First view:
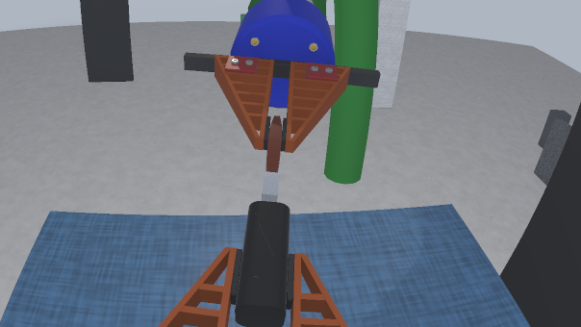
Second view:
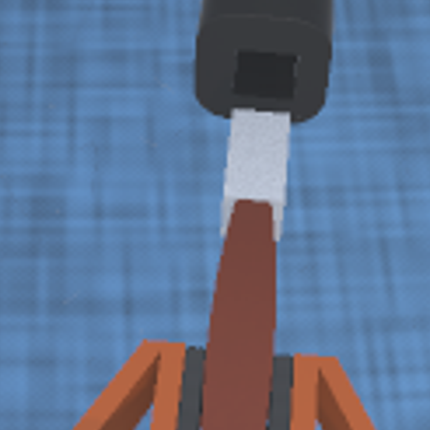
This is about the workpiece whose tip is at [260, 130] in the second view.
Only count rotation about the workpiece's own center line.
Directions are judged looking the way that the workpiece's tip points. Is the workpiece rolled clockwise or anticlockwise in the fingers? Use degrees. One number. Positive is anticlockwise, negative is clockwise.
0

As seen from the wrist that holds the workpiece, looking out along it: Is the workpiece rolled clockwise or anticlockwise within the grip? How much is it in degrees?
0 degrees
